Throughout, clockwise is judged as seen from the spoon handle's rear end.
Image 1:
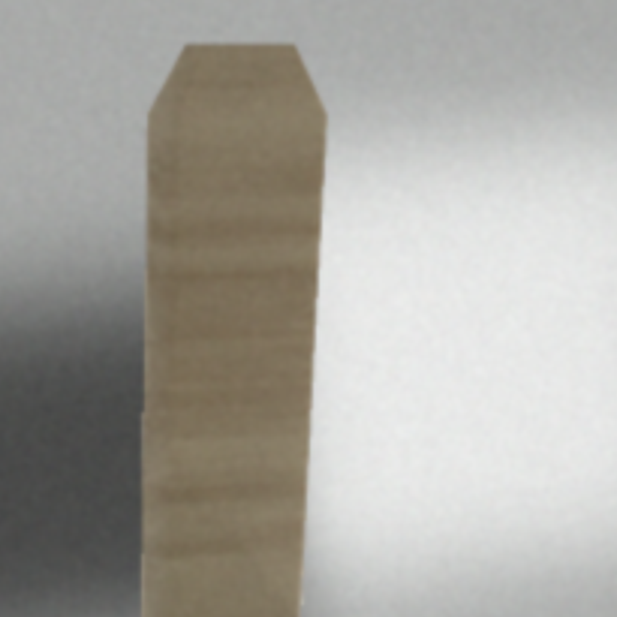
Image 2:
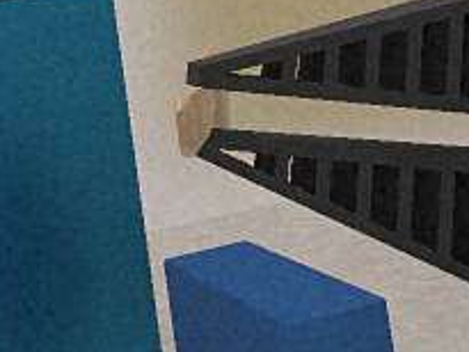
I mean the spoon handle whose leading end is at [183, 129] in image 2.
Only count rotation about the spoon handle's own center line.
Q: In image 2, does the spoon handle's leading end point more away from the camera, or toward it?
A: toward

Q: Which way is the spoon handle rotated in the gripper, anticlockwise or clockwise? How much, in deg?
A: 13 degrees clockwise
